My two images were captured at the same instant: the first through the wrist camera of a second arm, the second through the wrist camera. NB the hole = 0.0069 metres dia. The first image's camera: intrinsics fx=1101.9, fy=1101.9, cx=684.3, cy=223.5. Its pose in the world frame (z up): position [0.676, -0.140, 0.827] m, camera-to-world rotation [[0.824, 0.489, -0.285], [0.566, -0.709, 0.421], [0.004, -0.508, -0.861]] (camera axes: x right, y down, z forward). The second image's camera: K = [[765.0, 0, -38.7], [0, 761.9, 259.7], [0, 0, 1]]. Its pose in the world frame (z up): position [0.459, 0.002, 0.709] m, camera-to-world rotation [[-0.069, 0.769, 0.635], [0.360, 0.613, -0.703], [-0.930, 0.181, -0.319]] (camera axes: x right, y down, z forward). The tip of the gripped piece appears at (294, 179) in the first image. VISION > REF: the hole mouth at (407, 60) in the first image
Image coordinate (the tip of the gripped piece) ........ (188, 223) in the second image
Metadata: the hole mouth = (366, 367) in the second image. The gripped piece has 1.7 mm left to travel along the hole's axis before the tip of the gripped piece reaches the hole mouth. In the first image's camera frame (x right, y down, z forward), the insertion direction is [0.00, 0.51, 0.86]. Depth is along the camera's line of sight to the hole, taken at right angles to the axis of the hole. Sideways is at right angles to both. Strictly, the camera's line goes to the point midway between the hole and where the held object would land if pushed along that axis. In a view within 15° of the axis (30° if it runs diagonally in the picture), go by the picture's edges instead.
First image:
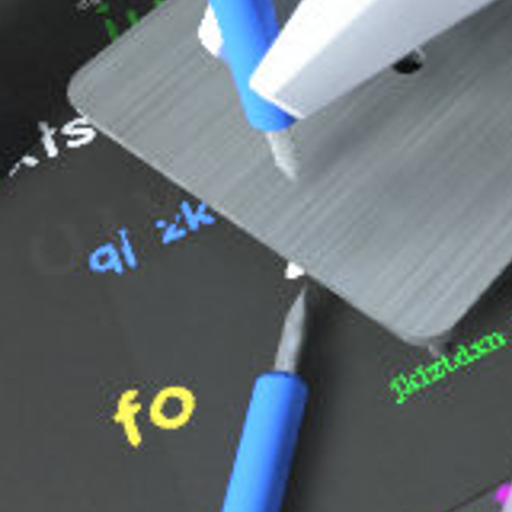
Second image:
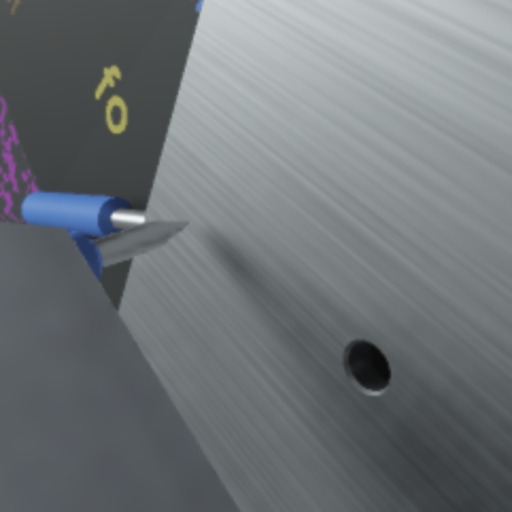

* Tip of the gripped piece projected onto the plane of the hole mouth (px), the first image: (296, 184)
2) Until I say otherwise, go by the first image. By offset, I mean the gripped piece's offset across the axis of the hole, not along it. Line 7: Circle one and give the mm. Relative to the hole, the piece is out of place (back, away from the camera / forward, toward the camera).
Forward, toward the camera, 21.5 mm
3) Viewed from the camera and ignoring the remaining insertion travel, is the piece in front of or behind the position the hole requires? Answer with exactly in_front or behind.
in_front
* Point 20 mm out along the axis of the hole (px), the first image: (388, 1)
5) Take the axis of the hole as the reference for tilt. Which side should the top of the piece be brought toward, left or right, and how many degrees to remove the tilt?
Left, 7.3°
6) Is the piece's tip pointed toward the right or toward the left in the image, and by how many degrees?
Toward the left, 7.3°
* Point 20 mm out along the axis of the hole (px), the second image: (247, 402)
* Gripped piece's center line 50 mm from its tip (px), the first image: (243, 9)
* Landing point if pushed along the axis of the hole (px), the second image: (195, 221)
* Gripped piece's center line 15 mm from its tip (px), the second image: (118, 247)
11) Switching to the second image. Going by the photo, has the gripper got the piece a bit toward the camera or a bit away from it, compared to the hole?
A bit away from the camera, 27.5 mm.
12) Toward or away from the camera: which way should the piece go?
Toward the camera
